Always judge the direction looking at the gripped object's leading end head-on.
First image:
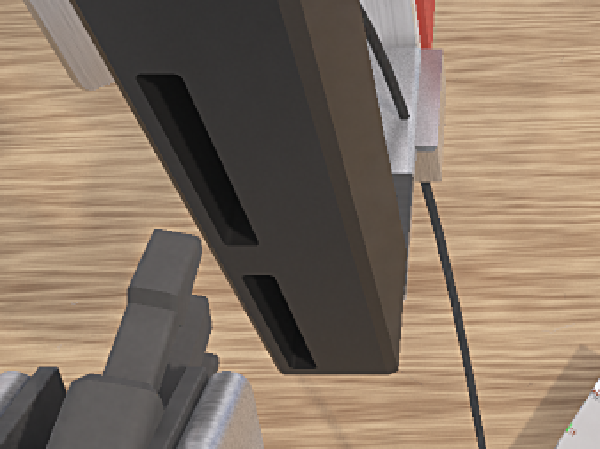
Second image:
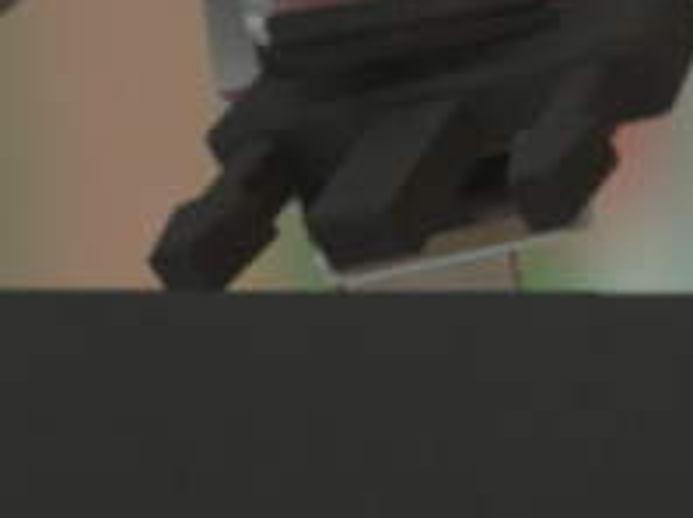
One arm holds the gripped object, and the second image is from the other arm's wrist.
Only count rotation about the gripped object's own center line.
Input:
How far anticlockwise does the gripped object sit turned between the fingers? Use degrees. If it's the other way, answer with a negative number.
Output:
13
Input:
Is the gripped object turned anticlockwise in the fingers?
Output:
Yes
